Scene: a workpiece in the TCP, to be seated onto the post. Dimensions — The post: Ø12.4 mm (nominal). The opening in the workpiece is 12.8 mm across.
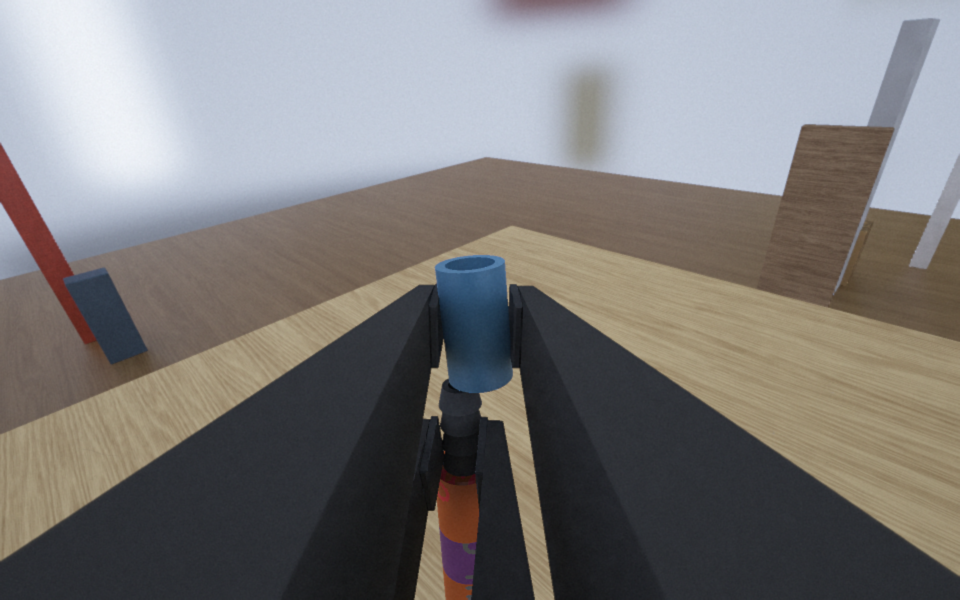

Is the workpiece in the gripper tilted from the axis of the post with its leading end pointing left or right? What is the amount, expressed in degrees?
right, 2.8°

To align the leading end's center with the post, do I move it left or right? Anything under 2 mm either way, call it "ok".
left

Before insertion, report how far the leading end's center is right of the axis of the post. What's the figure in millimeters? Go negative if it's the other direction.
6.1

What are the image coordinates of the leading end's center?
(480, 376)

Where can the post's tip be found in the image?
(459, 384)

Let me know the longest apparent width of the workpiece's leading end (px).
64 px

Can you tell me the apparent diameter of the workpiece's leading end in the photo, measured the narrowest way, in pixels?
31 px

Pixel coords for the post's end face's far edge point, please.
(459, 375)

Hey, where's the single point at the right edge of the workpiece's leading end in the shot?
(512, 373)

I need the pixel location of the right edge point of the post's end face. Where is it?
(476, 383)

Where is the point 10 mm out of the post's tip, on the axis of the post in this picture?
(457, 351)

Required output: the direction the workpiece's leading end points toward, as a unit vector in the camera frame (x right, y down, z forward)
[0.09, 0.94, 0.32]

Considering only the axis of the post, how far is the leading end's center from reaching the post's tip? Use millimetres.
2.1 mm

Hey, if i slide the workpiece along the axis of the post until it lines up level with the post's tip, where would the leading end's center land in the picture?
(481, 383)
